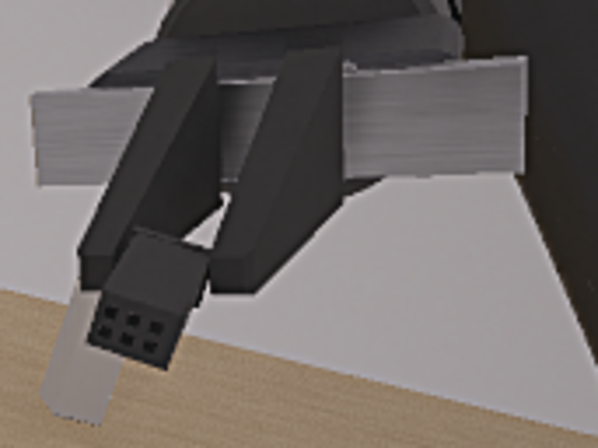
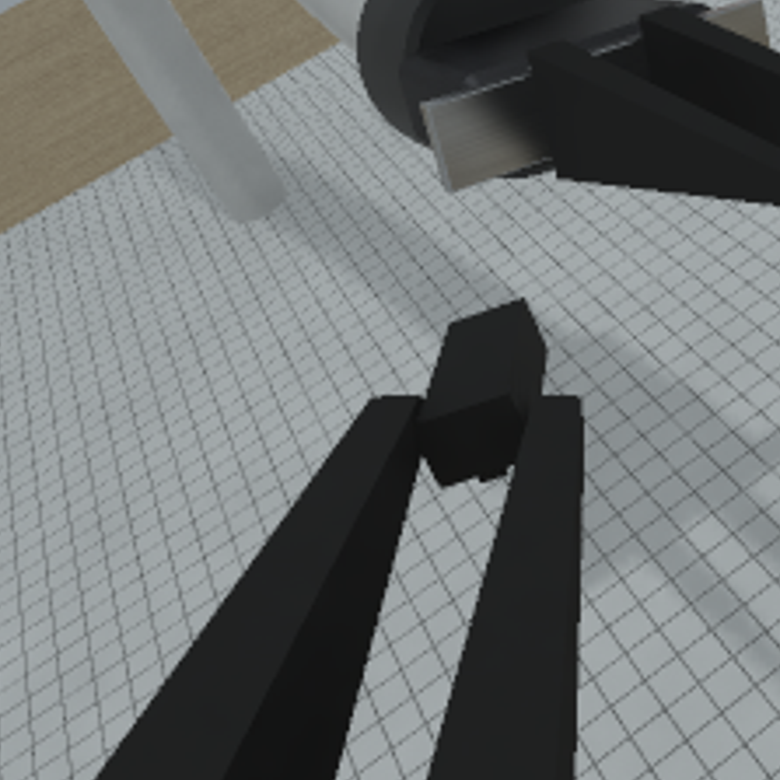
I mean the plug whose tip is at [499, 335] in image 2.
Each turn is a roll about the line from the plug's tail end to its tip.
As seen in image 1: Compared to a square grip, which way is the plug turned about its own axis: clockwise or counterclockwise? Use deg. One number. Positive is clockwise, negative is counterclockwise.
20

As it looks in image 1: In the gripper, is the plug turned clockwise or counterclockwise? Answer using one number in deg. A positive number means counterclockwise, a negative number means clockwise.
-20

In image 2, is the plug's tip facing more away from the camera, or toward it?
away

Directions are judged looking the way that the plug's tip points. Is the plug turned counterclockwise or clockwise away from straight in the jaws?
counterclockwise
